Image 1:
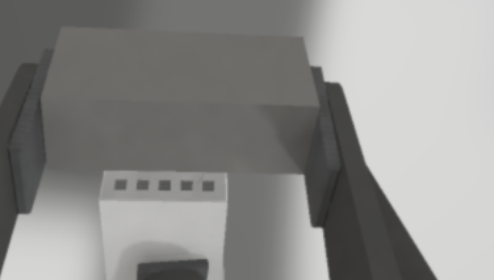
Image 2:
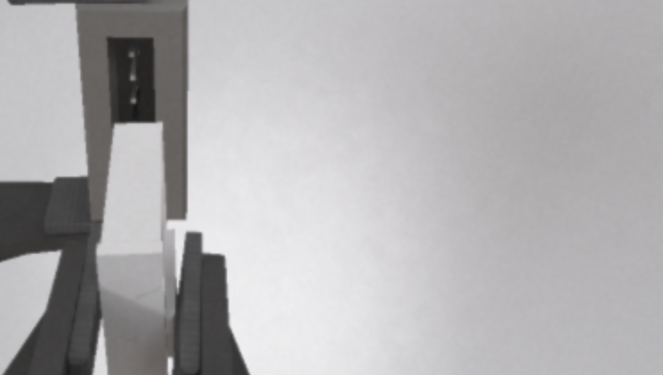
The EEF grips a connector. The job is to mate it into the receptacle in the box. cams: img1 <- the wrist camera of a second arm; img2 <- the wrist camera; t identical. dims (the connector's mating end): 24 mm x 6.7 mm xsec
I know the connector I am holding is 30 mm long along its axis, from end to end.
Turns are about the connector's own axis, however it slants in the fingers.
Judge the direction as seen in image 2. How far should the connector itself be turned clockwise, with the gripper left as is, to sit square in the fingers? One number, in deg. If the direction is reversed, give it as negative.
+7
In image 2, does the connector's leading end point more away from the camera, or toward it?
away
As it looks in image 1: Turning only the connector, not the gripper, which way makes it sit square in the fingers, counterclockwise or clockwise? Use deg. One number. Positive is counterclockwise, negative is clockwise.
+7
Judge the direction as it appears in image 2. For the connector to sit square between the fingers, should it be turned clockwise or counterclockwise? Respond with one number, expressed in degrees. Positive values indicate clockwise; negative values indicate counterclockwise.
+7
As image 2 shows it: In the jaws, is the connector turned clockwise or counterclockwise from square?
counterclockwise
